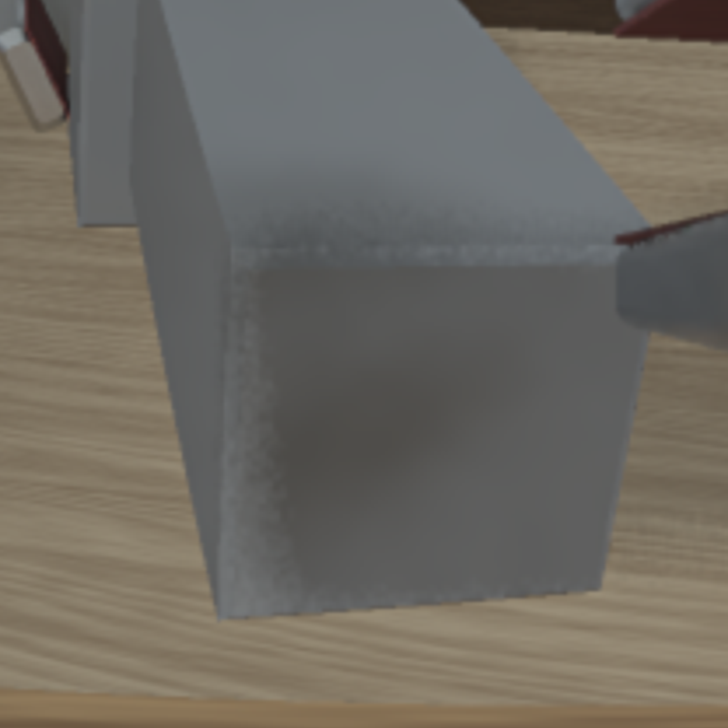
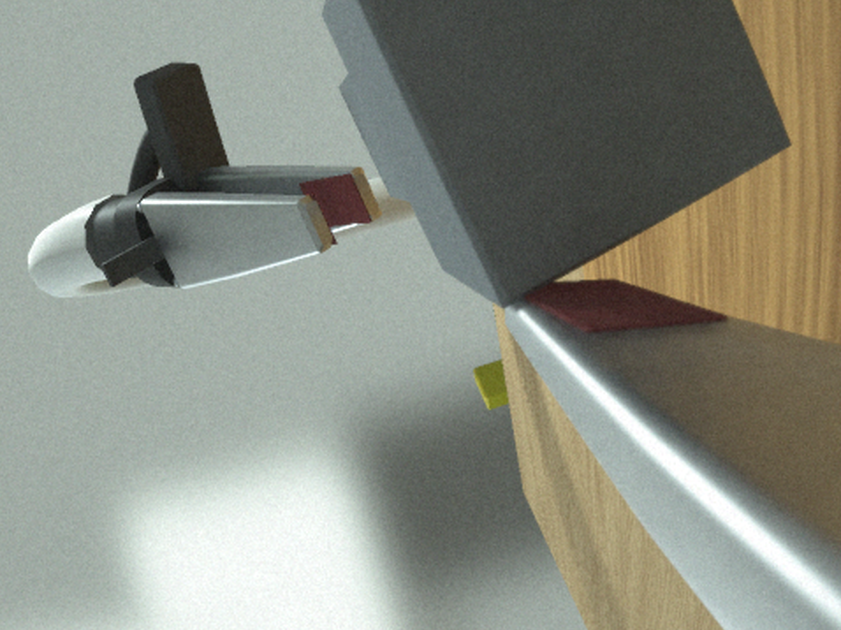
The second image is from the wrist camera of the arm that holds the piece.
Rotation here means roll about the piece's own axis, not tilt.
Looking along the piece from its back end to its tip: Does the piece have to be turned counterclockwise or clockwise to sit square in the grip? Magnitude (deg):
Clockwise, 26 degrees
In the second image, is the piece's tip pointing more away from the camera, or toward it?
Away
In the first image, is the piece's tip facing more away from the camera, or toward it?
Toward
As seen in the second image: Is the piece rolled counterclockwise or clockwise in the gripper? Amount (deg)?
Counterclockwise, 26 degrees
